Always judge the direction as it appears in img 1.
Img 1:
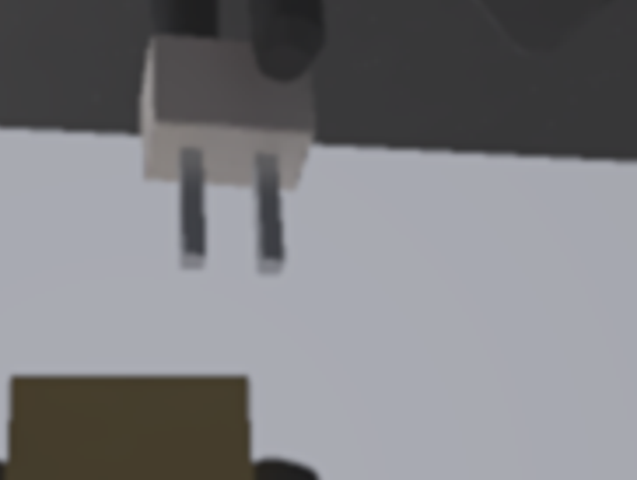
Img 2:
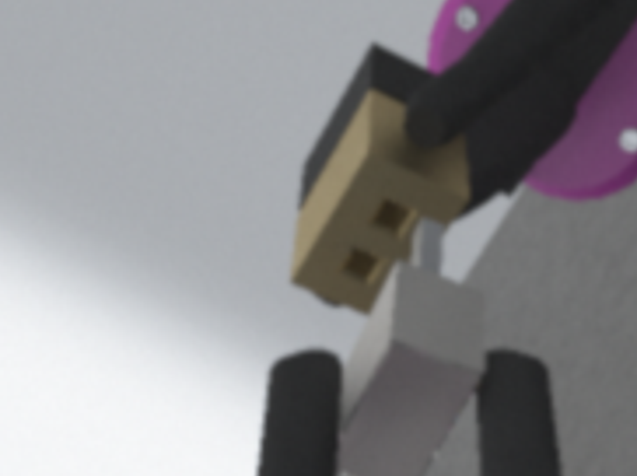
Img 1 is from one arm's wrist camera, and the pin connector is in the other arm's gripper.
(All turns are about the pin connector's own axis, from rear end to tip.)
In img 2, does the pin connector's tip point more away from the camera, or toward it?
away

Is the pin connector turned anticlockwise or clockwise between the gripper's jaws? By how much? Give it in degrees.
anticlockwise, 22.6°

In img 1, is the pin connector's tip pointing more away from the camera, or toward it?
toward
